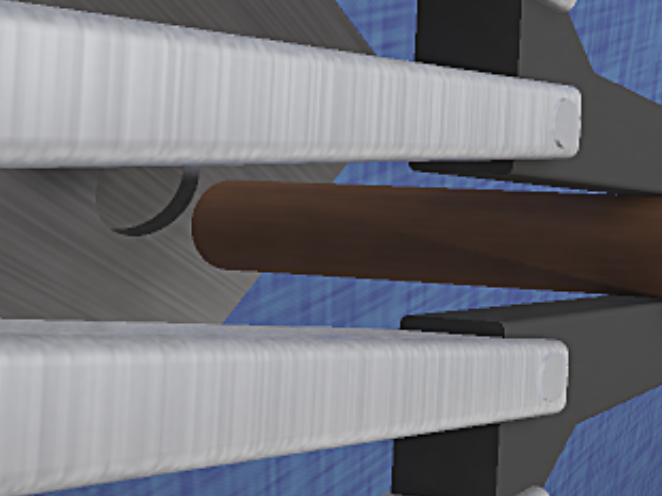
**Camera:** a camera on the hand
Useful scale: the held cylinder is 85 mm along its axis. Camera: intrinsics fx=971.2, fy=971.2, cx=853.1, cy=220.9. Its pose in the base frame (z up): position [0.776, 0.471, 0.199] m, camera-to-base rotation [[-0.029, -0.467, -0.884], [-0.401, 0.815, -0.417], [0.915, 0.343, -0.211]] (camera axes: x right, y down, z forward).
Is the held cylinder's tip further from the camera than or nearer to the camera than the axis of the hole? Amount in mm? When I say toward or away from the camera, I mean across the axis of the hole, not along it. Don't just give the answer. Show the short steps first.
Tip at (231, 224), hole at (149, 186)
Gap along the axis ≈ 15.7 mm
Pushed straight in, it lands at (150, 188)
Its miss has a component of 1.8 px further from the camera
Scale that way ≈ 5.71 px/mm
Offset = 1.8 / 5.71 = 0.3 mm
Answer: Further, 0.3 mm
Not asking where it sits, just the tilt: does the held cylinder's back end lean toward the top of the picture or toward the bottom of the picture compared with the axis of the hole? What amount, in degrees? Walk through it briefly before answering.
Tip at (231, 224)
50 mm back along its center line: (536, 240)
If it were straight, that would be at (518, 351)
The difference has a component of 106.5 px toward the top of the picture
At about 7.55 px/mm, that's 106.5 / 7.55 = 14.1 mm
Its back end leans asin(14.1 / 50) = 16° that way, so its tip points toward the bottom of the picture
Answer: Up, 16°
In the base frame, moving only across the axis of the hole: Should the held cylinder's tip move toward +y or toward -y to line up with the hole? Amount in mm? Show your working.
Move toward the bottom of the picture ≈ -0.3 mm, along [-0.18, 0.98, 0.00]
Move further from the camera ≈ -0.3 mm, along [-0.98, -0.18, 0.00]
y: -0.3 × 0.98 + -0.3 × -0.18 = -0.2 mm
Answer: -y, 0.2 mm
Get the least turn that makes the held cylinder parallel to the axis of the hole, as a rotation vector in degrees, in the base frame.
[-15, -9, 0]
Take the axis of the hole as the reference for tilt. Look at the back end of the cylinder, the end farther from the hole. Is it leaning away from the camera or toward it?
Toward it
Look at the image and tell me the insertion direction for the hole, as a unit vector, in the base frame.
[0.00, 0.00, -1.00]
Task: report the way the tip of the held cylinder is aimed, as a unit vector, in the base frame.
[-0.16, 0.26, -0.95]
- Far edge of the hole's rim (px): (189, 203)
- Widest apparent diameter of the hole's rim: 114 px
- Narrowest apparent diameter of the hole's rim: 88 px
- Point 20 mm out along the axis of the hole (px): (254, 232)
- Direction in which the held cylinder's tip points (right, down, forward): [-0.97, -0.04, 0.24]
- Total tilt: 18°
